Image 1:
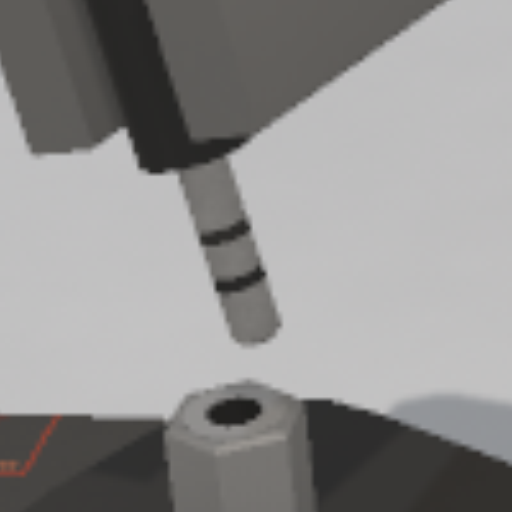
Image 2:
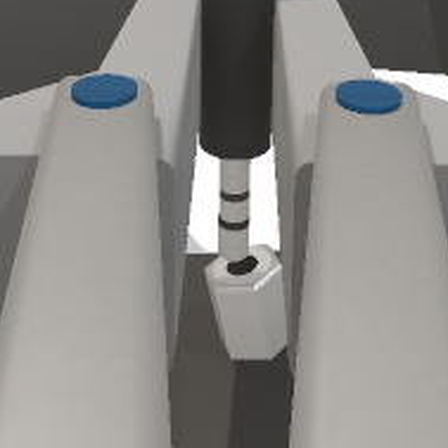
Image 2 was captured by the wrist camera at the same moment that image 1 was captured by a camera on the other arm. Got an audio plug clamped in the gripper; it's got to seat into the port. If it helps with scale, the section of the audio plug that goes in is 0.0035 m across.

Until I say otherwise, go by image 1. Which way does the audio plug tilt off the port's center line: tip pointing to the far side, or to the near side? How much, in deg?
7° to the near side
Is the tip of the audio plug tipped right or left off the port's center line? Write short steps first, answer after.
Tip at [258, 337]
10 mm back along its center line: [214, 203]
If it were straight, that would be at [243, 204]
The difference has a component of 28.5 px left
At about 15.15 px/mm, that's 28.5 / 15.15 = 1.9 mm
Its top leans asin(1.9 / 10) = 11° that way, so its tip points right
Final answer: right
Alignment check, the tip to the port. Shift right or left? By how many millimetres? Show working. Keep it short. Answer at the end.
Tip at [258, 337], port at [234, 412]
Gap along the axis ≈ 3.9 mm
Pushed straight in, it lands at [264, 387]
Its miss has a component of 32.9 px right
Scale that way ≈ 14.82 px/mm
Offset = 32.9 / 14.82 = 2.2 mm
Final answer: 2.2 mm left
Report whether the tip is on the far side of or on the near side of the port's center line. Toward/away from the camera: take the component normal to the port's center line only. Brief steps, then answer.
Image 1: tip at [258, 337], port at [234, 412]
Image 2: tip at [233, 255], port at [242, 265]
Let g be the gap along the axis, d the offset away from image 1's camera, and s the offset to the right in image 1
s ≈ 2.2 mm
In image 1 it looks 4.8 mm out along the axis: 0.87 g + 0.49 d = 4.8
In image 2 it looks 1.2 mm out along the axis: 0.83 g - 0.5 d - 0.25 s = 1.2
Solving: g = 3.9 mm, d = 2.9 mm
Final answer: far side
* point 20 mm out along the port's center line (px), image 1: [202, 141]
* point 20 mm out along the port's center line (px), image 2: [205, 112]
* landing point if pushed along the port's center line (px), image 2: [240, 285]
